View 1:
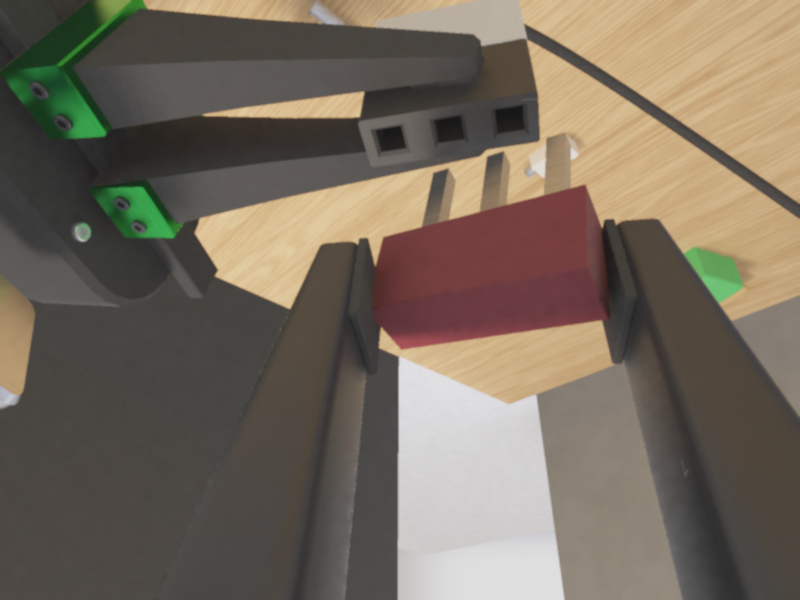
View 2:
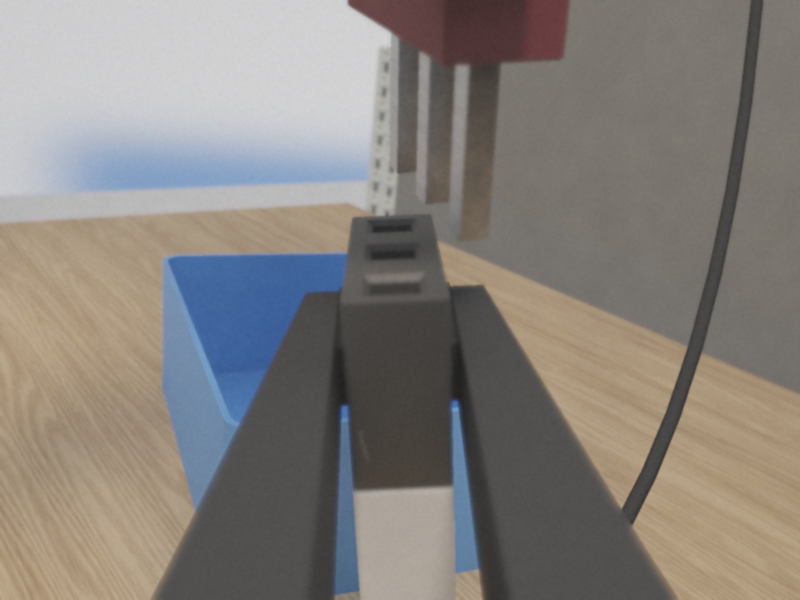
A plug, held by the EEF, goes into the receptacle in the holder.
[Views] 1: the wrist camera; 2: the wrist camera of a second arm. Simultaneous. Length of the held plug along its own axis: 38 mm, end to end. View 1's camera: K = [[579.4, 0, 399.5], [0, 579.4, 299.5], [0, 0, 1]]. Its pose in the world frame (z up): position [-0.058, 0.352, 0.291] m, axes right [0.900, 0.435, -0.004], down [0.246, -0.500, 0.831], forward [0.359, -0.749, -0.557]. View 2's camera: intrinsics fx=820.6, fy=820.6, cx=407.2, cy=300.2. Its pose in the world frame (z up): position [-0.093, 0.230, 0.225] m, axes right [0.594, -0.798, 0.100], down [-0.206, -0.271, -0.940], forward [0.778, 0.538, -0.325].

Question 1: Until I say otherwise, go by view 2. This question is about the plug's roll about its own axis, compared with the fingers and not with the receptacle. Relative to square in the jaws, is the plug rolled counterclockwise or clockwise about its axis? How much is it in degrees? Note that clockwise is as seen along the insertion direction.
Counterclockwise, 21°

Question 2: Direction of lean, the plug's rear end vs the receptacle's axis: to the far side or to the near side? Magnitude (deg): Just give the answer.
Near side, 8°

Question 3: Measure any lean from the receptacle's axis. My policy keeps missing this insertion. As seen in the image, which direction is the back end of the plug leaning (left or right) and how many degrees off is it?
Right, 3 degrees

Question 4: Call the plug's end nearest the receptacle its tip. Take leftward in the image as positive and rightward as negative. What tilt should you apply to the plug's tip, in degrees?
-3°

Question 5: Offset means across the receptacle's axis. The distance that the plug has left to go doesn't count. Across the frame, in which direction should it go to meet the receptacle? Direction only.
left

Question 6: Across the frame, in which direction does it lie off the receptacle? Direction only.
right

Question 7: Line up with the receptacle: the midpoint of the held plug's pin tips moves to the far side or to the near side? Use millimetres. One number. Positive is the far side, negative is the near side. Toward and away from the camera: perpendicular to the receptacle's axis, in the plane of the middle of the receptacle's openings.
-9.2

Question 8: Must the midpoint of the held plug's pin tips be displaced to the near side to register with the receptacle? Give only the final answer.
Yes

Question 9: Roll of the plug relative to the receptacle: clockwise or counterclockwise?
Counterclockwise
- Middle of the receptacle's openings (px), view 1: [449, 131]
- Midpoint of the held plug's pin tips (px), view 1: [498, 160]
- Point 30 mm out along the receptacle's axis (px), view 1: [450, 233]
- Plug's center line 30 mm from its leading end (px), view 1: [485, 275]
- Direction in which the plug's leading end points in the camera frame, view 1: [0.18, -0.79, 0.59]
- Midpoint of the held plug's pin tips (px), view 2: [433, 198]
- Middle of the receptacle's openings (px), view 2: [393, 251]
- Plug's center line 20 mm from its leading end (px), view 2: [439, 38]
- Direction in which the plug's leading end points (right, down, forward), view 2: [-0.02, 0.88, 0.47]
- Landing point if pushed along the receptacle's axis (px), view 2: [434, 229]
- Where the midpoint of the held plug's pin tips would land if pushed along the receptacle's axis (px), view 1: [497, 148]
